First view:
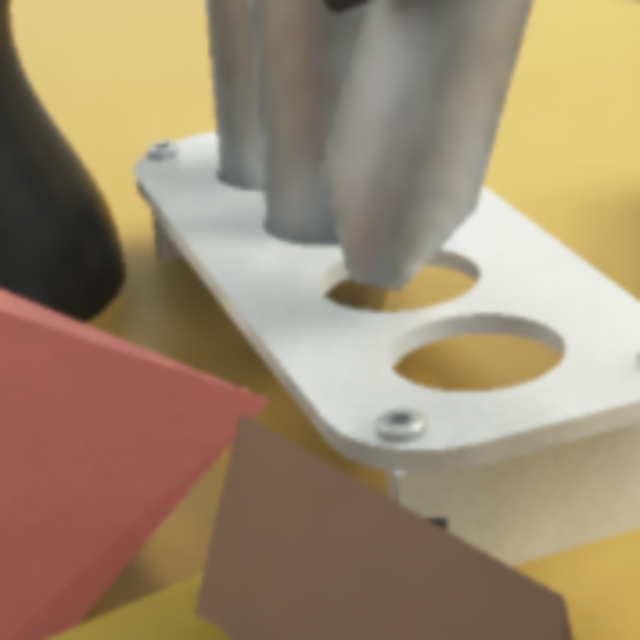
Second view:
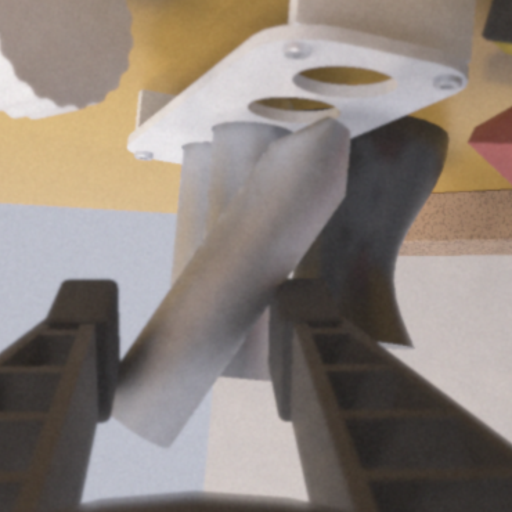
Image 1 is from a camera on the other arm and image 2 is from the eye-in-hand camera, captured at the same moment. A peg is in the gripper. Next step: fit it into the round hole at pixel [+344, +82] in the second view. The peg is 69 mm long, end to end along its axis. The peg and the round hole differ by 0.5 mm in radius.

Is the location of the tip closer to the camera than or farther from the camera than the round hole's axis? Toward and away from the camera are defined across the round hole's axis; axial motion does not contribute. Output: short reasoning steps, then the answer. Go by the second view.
The second view: tip at [338, 124], round hole at [344, 82]
The first view: tip at [373, 285], round hole at [477, 351]
Let g be the gap along the axis, d the offset away from the second view's camera, and s the offset to the right in the second view
s ≈ -0.3 mm
In the second view it looks 7.8 mm out along the axis: 0.95 g + 0.3 d = 7.8
In the first view it looks -10.7 mm across the axis (right is positive): -0.75 d - 0.67 s = -10.7
Solving: g = 3.6 mm, d = 14.5 mm
Answer: Farther
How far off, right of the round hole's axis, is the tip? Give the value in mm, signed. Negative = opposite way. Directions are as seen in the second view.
-0.3
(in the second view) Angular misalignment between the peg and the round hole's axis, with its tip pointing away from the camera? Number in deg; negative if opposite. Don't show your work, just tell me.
-3
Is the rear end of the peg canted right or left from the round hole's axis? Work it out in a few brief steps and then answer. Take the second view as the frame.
Tip at [338, 124]
50 mm back along its center line: [189, 340]
If it were straight, that would be at [317, 387]
The difference has a component of 132.1 px left
At about 5.28 px/mm, that's 132.1 / 5.28 = 25.0 mm
Its rear end leans asin(25.0 / 50) = 30° that way, so its tip points right
Answer: Left
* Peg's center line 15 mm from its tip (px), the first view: [409, 149]
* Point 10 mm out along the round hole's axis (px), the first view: [472, 260]
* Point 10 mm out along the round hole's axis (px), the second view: [339, 138]
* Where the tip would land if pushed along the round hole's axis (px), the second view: [340, 106]
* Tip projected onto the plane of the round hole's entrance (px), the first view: [376, 316]
